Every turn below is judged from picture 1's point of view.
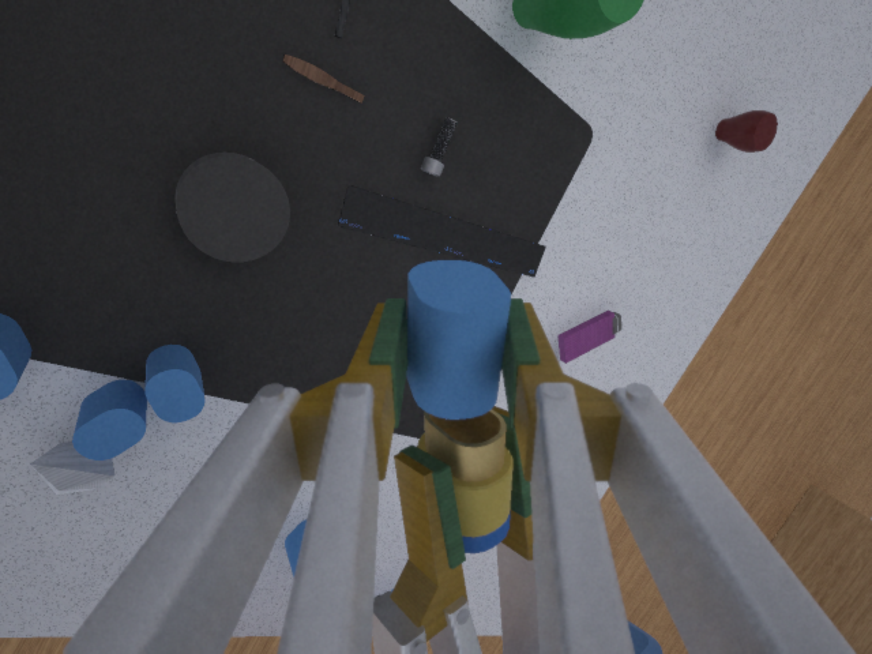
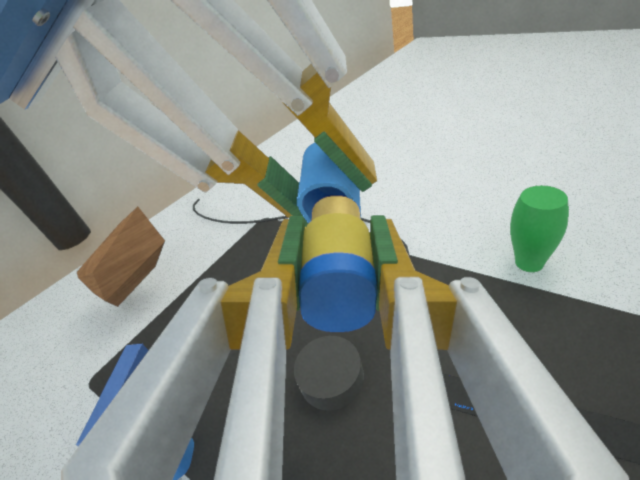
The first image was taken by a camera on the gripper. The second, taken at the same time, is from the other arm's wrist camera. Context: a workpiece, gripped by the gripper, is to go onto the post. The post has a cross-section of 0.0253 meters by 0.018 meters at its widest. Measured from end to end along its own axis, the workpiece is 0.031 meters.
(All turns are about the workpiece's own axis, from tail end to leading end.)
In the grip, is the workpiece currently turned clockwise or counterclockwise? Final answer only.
counterclockwise

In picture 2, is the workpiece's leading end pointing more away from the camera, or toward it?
toward
